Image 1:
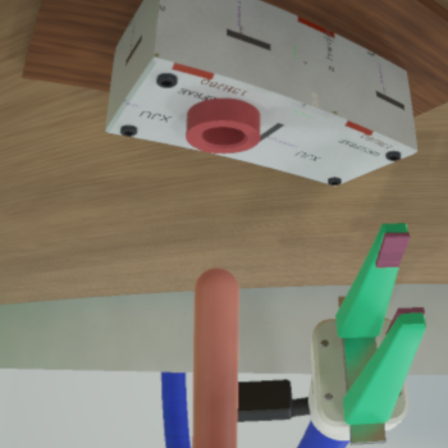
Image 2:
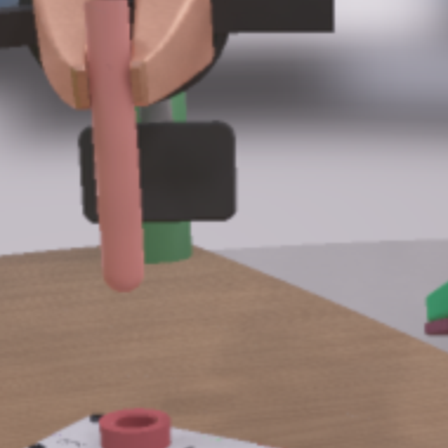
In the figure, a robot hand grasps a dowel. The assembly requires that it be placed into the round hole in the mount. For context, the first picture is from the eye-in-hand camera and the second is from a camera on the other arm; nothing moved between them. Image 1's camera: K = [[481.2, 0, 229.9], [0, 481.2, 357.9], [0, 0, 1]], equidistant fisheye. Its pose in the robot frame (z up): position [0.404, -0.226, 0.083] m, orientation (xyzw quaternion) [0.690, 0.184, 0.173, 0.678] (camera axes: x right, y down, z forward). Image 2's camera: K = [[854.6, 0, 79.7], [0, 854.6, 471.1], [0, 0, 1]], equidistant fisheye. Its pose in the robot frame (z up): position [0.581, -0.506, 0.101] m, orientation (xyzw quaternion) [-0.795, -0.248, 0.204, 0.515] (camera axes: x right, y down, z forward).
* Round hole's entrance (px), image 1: (223, 138)
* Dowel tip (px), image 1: (217, 268)
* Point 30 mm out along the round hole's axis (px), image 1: (221, 248)
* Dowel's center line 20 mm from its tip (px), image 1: (215, 351)
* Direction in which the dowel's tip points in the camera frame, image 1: [0.01, -1.00, 0.02]
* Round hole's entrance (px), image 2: (134, 420)
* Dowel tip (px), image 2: (124, 291)
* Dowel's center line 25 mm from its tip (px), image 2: (118, 195)
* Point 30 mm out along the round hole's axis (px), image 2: (129, 310)
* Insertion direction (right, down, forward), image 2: [0.07, 0.92, 0.39]
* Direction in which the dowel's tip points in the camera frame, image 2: [0.07, 0.92, 0.38]
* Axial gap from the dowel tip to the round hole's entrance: 35 mm
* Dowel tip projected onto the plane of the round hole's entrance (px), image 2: (131, 420)
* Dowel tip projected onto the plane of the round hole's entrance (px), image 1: (219, 138)
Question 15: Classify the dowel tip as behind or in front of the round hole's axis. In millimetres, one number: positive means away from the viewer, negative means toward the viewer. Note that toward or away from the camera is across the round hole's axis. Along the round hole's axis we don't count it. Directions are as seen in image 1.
0
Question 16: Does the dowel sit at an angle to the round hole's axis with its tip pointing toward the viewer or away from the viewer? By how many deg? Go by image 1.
Away, 0.1°
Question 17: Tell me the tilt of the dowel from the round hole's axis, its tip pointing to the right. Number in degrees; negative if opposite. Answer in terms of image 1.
+0.1
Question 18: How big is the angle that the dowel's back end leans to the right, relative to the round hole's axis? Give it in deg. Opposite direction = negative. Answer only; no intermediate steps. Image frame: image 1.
-0.1
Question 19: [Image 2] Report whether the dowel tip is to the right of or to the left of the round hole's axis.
Left
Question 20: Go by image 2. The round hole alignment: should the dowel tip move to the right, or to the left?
Right
